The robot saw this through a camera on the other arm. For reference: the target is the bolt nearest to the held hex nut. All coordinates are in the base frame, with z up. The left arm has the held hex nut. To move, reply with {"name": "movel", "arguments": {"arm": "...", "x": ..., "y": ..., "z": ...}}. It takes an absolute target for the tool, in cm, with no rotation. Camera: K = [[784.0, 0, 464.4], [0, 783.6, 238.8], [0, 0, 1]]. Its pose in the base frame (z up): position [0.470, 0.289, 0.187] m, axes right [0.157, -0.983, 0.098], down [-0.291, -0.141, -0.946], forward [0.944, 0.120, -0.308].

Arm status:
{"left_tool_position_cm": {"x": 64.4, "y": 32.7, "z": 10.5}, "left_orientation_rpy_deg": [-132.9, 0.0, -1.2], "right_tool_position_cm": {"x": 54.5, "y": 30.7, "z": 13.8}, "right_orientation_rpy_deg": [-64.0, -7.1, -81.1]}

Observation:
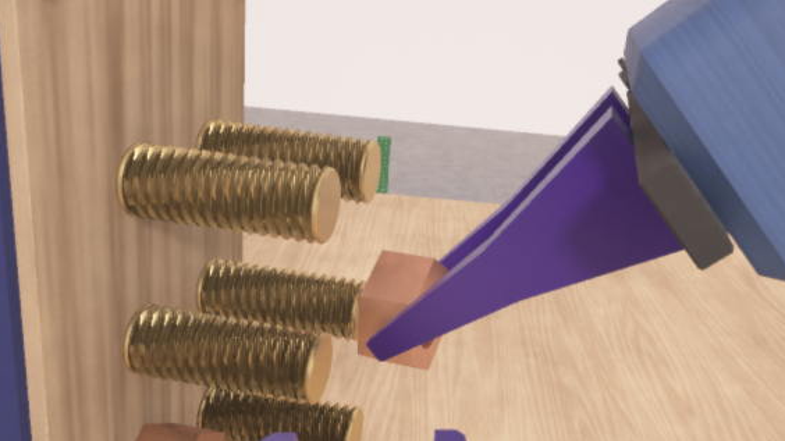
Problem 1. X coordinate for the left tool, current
64.4

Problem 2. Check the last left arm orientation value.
[-132.9, 0.0, -1.2]
